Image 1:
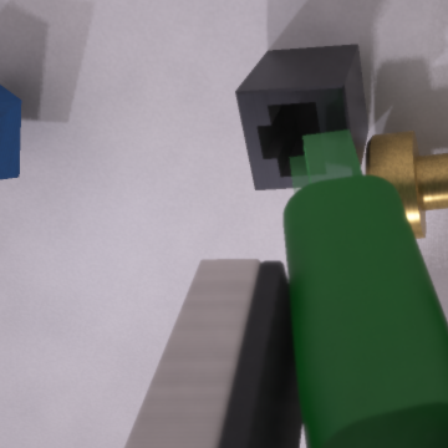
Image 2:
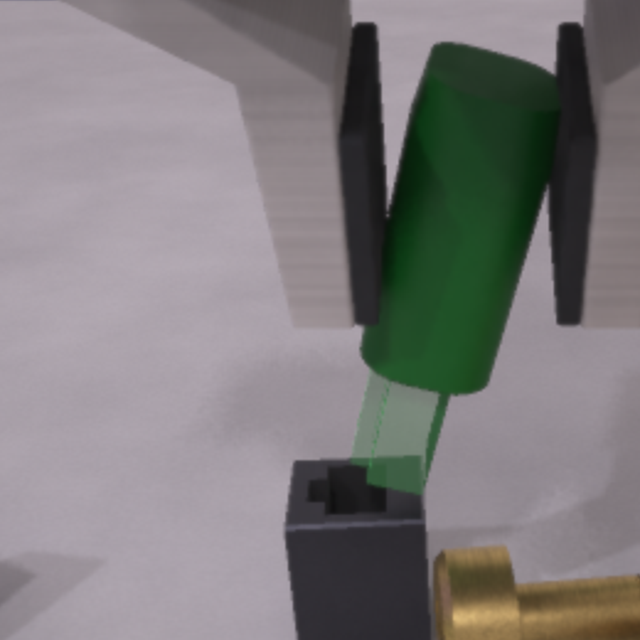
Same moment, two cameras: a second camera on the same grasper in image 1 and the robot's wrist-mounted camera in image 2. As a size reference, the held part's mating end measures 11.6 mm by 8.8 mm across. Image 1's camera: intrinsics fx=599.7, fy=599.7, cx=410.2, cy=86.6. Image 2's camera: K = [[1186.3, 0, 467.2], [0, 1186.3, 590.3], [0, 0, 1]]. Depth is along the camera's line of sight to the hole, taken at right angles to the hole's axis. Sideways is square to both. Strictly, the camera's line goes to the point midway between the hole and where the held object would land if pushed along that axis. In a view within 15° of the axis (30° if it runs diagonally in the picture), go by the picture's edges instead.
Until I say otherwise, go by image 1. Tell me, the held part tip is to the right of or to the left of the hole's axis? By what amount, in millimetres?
5.7 mm right
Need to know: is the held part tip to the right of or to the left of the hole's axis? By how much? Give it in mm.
5.7 mm right
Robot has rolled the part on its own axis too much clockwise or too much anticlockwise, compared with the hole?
clockwise
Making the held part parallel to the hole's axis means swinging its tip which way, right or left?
Right
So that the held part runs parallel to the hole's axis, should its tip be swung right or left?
Right
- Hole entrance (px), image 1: (297, 140)
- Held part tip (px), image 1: (328, 165)
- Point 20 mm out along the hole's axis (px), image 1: (265, 213)
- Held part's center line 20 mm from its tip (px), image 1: (350, 259)
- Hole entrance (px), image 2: (356, 488)
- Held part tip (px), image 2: (397, 462)
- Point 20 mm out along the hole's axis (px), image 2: (343, 332)
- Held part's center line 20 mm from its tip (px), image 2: (435, 312)
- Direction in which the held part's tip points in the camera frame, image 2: [-0.24, 0.75, 0.62]
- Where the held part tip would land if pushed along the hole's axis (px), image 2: (399, 495)
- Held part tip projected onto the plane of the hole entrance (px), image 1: (333, 151)
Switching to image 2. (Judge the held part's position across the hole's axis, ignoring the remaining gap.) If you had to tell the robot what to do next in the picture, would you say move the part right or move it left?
I'd say move it left.
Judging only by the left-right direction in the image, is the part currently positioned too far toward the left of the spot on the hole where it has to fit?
No
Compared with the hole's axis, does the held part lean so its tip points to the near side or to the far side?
Far side
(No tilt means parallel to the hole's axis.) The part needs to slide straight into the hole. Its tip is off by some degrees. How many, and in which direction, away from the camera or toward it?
8 degrees, away from the camera.
